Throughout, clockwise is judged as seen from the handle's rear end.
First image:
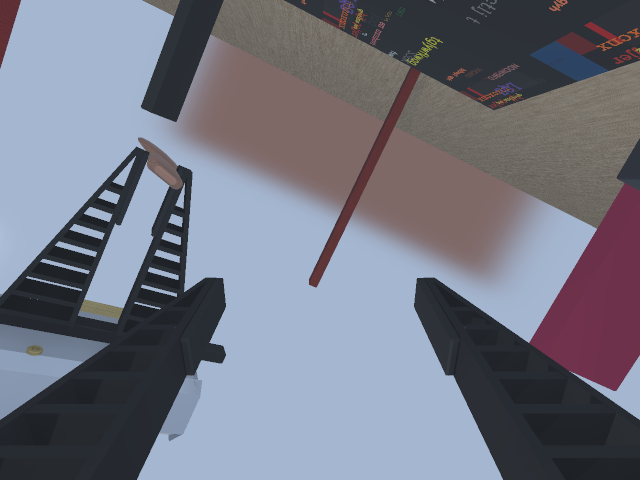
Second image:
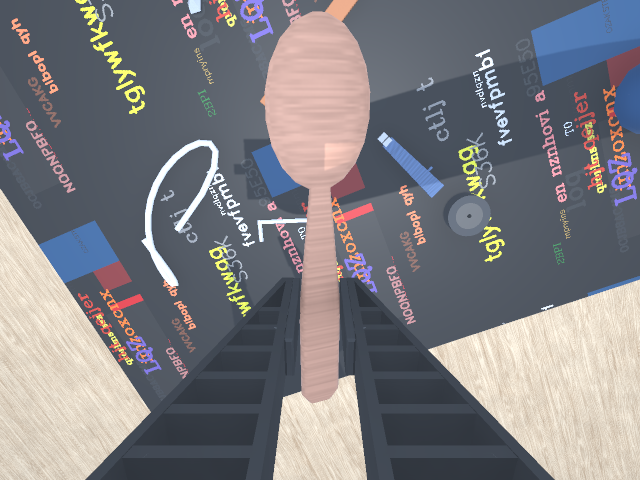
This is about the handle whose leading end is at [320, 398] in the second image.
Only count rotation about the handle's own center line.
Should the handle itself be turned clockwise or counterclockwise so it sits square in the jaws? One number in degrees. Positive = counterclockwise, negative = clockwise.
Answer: -19
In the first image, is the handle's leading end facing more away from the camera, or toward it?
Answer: Toward
